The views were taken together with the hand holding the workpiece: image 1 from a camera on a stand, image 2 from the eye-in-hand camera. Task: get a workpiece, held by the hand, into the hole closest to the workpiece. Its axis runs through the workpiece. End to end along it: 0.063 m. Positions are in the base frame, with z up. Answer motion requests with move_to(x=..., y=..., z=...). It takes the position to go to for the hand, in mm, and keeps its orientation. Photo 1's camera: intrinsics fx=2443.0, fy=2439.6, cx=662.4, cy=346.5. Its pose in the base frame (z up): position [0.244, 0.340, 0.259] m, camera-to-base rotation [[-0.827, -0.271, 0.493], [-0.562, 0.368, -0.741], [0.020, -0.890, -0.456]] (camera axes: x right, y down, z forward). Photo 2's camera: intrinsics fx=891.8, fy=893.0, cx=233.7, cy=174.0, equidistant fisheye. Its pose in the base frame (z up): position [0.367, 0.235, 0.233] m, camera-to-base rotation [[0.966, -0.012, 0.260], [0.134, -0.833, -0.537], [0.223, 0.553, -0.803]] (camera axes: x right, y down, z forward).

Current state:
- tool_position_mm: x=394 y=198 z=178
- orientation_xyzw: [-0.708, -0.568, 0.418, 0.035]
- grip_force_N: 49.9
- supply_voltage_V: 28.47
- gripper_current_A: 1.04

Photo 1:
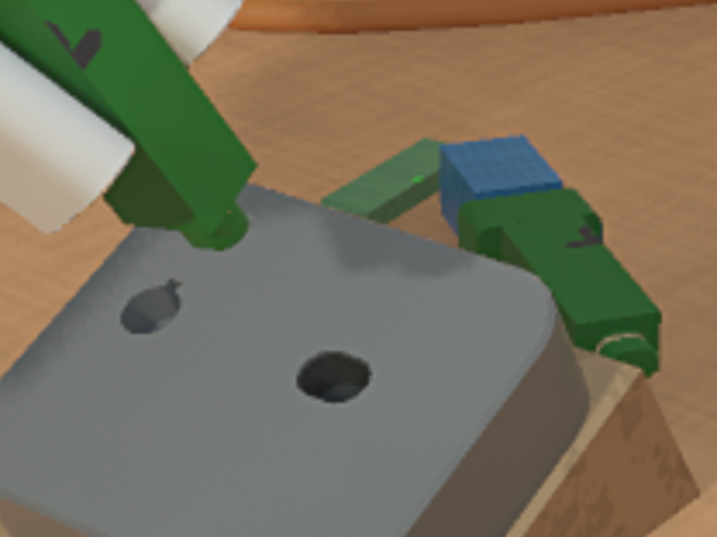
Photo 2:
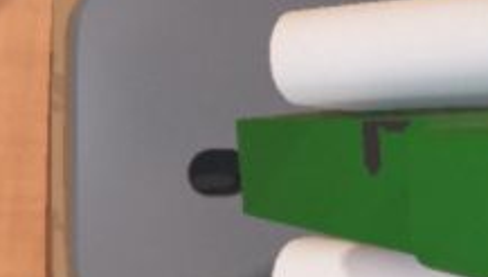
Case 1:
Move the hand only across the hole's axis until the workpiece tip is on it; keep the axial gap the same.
move_to(x=396, y=193, z=180)
